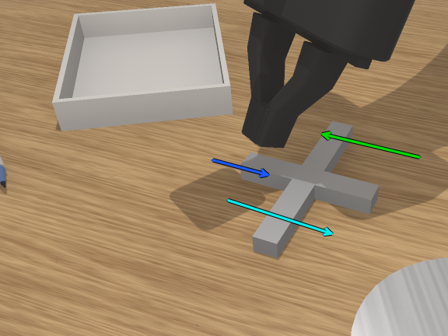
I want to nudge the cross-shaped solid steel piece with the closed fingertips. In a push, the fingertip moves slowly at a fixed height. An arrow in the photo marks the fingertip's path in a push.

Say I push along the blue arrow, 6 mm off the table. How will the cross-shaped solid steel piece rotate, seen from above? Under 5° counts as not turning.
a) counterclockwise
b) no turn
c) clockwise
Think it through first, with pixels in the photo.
The push goes from (213, 160) to (267, 174).
In the photo, it goes mostly right.
The center of mass is at (308, 182).
The push's line passes through the center of mass.
Pushing right, through the center of mass, slides it with almost no turn.
Answer: b
